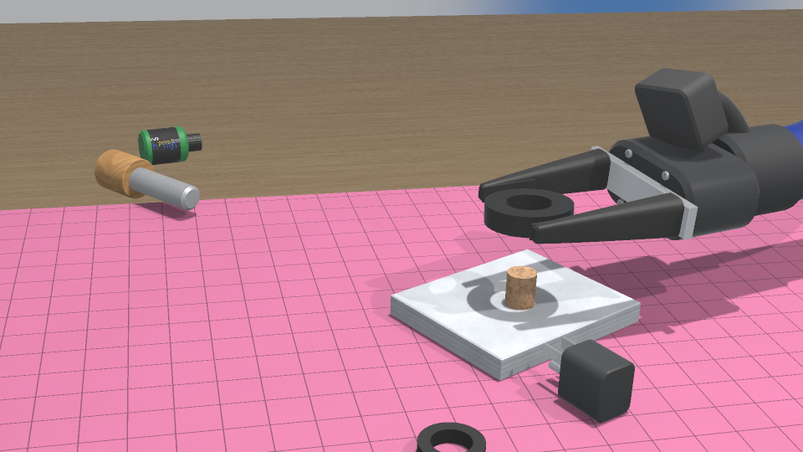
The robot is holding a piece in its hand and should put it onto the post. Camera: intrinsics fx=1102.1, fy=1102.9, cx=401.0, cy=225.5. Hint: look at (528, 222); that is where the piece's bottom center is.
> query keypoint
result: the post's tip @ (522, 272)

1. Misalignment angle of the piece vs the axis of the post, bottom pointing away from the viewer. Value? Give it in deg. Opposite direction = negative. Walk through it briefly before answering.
If it were straight, the piece would be seen about 68° from end-on
It's seen about 70° from end-on
Its top leans 70 - 68 = 2° away from the viewer, so its bottom points toward the viewer
Answer: -2

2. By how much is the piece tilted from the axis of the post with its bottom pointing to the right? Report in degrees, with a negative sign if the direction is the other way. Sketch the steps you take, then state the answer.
Bottom at (528, 222)
10 mm back along its center line: (529, 205)
If it were straight, that would be at (529, 205)
The difference has a component of 0.7 px to the left
At about 1.83 px/mm, that's 0.7 / 1.83 = 0.4 mm
Its top leans asin(0.4 / 10) = 2° that way, so its bottom points to the right
Answer: 2
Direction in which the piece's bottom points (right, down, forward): [0.00, 0.94, 0.34]
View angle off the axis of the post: 65°

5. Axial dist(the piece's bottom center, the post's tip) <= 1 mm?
No
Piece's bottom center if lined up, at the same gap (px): (525, 225)
